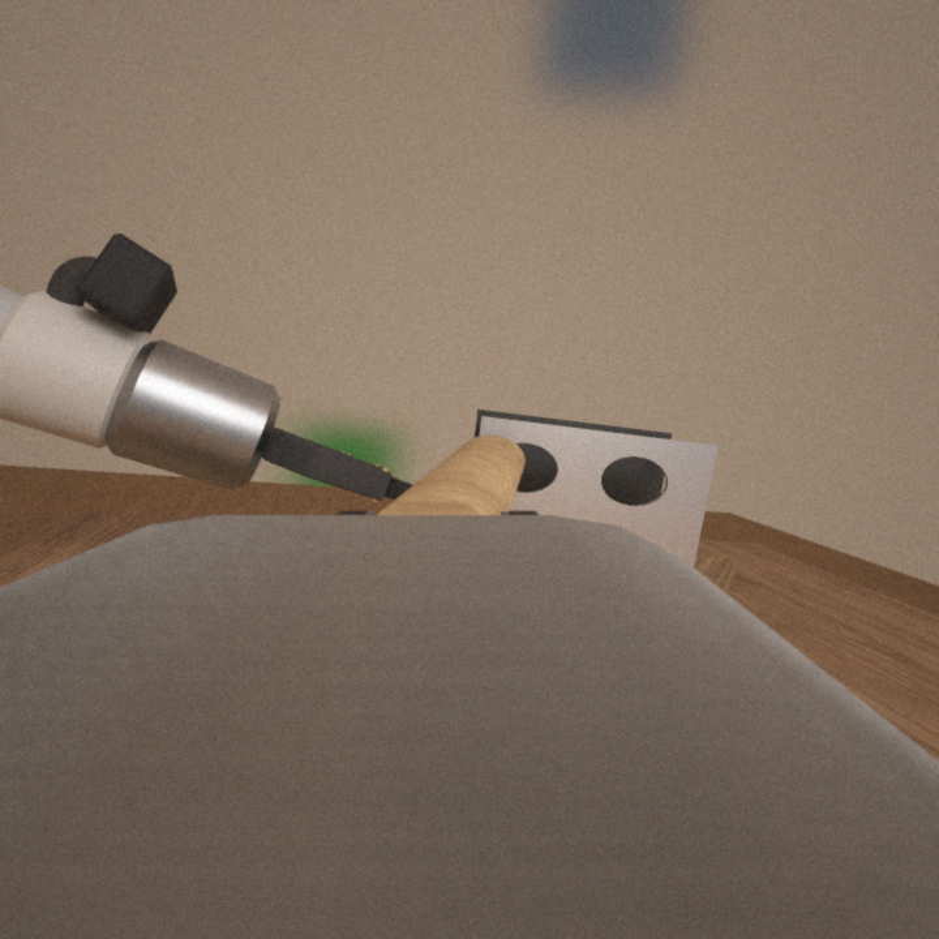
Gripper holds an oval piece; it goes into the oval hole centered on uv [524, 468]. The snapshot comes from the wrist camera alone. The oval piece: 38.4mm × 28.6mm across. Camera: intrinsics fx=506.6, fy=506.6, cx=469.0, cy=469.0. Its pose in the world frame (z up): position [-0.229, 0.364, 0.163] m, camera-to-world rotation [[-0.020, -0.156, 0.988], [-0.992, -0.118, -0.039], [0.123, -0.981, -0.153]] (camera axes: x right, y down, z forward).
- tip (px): [490, 460]
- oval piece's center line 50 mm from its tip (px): [477, 478]
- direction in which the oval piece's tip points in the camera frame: [0.16, -0.19, 0.97]

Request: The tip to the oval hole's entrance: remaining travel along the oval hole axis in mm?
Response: Unclear when looking along the axis: about 0 to 19 mm. A look from the side would settle it.
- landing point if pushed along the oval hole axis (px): [490, 459]
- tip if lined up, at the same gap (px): [525, 469]

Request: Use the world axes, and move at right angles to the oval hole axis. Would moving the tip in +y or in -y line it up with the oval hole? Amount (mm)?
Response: -y, 20.1 mm

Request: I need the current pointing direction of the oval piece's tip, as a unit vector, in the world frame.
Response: [0.98, -0.18, 0.06]

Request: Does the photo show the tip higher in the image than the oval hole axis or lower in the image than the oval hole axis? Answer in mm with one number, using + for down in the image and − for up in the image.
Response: -5.2

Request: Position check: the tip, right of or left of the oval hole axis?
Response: left

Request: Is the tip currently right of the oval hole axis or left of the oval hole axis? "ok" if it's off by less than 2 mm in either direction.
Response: left

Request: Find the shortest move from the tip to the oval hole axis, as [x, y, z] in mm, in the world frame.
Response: [-0.4, -20.1, -2.8]

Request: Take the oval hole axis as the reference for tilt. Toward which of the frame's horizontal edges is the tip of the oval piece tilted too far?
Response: Toward the top edge

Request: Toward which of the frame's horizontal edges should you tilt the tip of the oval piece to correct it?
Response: Toward the bottom edge

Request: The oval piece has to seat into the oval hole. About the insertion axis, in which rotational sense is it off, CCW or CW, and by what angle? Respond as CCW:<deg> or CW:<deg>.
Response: CCW:7

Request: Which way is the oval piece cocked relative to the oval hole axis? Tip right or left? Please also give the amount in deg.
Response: right, 9 degrees

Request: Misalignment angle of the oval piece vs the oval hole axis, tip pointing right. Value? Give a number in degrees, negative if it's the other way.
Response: 9
